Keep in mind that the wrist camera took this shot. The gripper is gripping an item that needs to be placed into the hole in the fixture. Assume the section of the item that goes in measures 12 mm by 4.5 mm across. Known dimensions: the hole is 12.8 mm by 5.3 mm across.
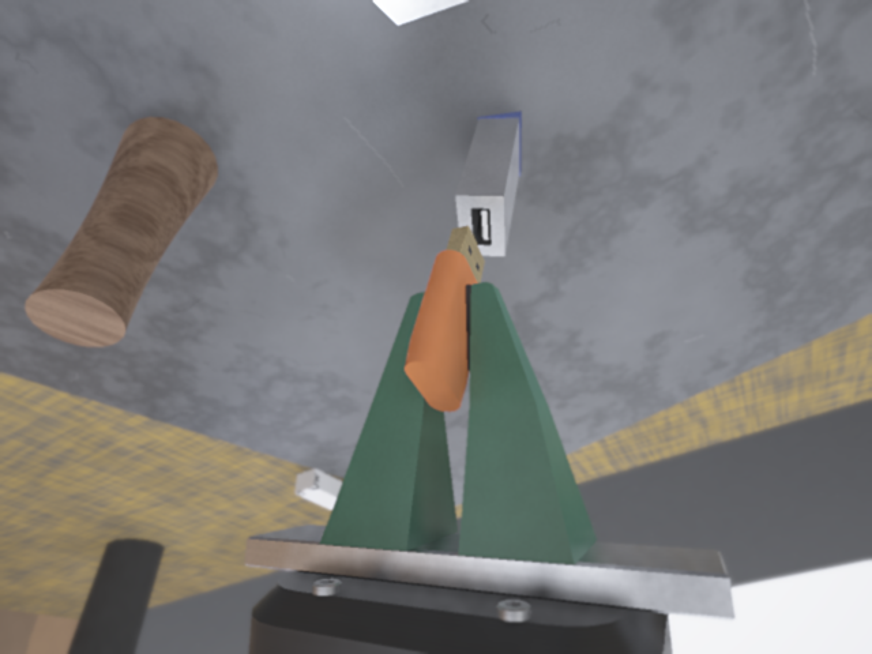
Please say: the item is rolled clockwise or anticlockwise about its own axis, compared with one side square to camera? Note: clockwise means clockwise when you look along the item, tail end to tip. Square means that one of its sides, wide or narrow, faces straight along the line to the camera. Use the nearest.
Anticlockwise
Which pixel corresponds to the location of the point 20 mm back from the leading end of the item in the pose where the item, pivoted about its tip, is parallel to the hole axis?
(454,302)
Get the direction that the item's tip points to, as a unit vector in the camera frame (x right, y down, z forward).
[0.19, -0.75, 0.64]
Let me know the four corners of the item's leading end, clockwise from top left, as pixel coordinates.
(451,228), (468,224), (485,261), (469,264)
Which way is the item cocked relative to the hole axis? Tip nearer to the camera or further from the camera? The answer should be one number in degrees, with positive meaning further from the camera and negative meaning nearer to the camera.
0
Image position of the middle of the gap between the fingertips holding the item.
(453,289)
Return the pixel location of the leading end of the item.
(468,245)
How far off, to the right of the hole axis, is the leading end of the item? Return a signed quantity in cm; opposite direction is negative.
-0.2
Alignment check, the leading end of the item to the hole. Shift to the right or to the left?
Right
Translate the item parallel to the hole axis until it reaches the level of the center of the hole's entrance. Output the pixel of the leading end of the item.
(477,211)
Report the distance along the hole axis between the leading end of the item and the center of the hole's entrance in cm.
1.4 cm
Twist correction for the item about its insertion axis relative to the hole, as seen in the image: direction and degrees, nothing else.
clockwise 17°
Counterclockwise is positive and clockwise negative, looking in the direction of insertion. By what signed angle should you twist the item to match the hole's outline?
-17°
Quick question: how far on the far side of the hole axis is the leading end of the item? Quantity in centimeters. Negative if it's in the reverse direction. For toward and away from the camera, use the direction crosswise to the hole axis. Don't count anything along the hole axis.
-0.5
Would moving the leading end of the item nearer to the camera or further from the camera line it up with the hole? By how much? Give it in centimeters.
0.5 cm further
